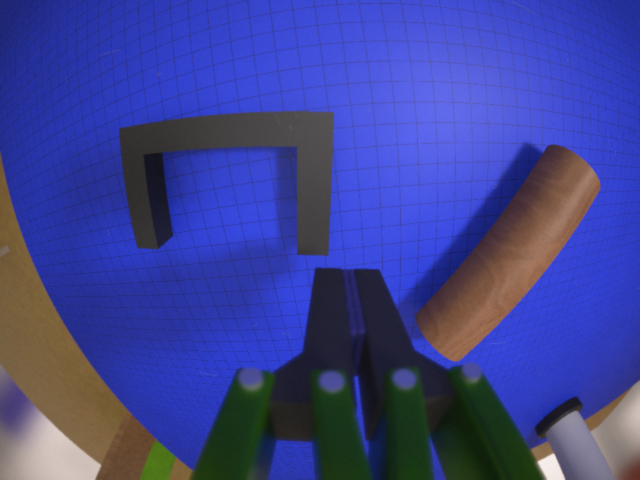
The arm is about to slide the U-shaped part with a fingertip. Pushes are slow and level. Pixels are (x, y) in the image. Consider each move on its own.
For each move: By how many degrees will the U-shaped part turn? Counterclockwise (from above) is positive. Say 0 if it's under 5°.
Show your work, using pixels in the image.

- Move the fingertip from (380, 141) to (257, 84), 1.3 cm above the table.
Center of mass: (220, 164)
Looking along the push, its line passes 4.0 cm right of the center of mass.
Pushing on the right turns it counterclockwise.
Answer: 21

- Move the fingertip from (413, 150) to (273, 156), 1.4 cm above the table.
Center of mass: (220, 164)
Looking along the push, its line passes 0.1 cm right of the center of mass.
That leaves almost no lever to turn it.
Answer: 0
